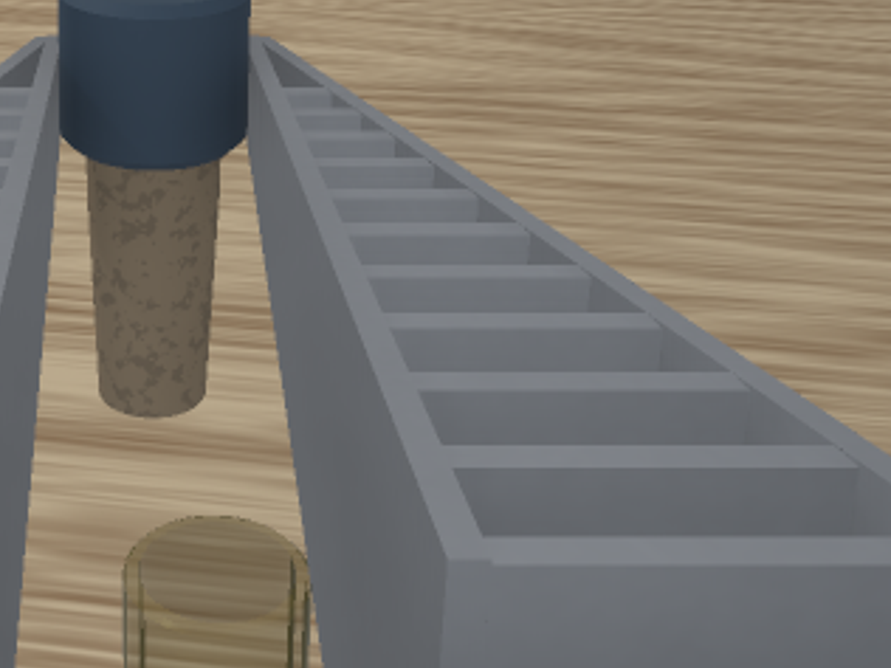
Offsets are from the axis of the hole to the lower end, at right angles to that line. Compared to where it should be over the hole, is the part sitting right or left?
left

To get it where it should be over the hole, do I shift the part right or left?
right

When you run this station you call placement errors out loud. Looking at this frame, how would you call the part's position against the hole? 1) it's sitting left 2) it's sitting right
1

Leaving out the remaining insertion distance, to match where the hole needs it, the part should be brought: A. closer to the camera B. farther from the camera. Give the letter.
A
